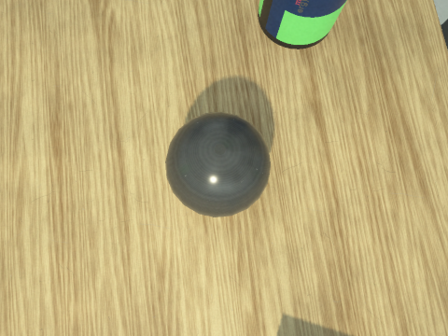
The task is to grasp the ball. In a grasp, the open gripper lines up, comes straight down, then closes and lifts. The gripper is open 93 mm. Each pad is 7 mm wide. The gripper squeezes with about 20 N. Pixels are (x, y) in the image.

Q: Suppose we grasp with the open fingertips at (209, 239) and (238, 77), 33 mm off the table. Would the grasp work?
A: Yes
